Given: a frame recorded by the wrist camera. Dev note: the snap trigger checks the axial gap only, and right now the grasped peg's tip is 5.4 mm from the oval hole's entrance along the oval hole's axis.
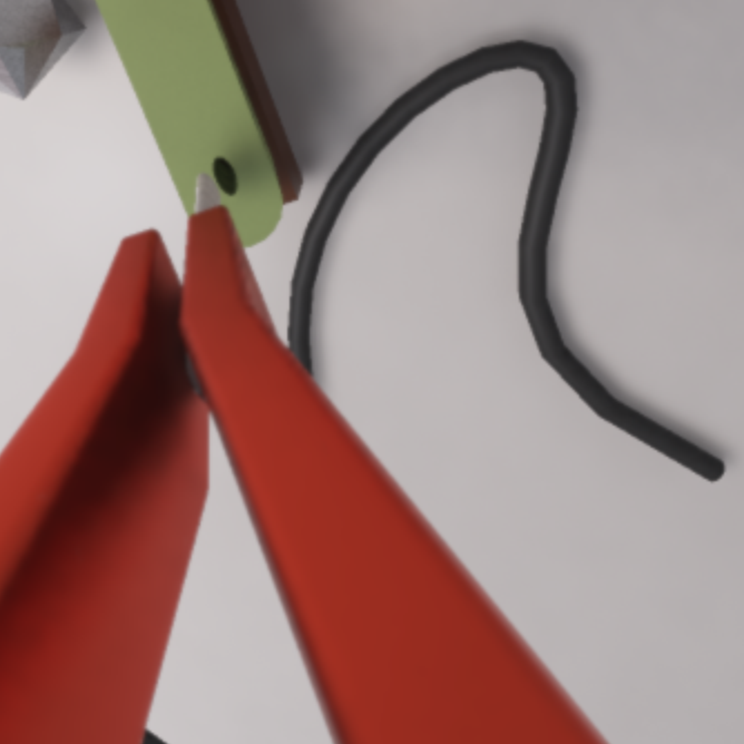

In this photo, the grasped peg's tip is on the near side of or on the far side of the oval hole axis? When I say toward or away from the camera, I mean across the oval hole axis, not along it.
Far side
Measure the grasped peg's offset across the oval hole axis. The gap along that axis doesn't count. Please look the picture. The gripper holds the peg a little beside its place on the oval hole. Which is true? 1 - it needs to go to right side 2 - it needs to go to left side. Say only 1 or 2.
1
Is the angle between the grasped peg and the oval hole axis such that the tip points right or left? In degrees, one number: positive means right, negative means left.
0
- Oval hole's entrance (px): [225, 176]
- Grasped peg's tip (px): [208, 191]
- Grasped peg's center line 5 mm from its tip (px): [208, 200]
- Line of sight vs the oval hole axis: 19 deg
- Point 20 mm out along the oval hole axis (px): [227, 211]
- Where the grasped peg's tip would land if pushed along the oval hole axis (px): [209, 183]
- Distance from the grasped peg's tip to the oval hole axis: 3.8 mm
